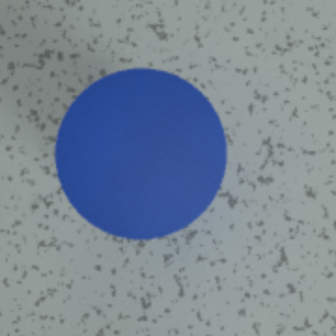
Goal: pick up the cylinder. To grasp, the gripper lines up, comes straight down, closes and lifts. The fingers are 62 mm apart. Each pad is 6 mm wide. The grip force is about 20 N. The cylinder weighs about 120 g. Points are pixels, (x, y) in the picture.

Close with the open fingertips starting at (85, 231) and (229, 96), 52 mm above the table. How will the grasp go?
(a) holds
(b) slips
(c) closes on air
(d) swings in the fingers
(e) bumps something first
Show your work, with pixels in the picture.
Way in: clear.
The fingers overlap it by 30 mm from their tips.
Width at the pads: 44 mm
Once gripped, the pads press on it head-on.
Weight: about 120 g
Center of mass: (154, 162), 2 mm horizontally from the middle of where it's gripped
The pads can hold that.
Answer: a
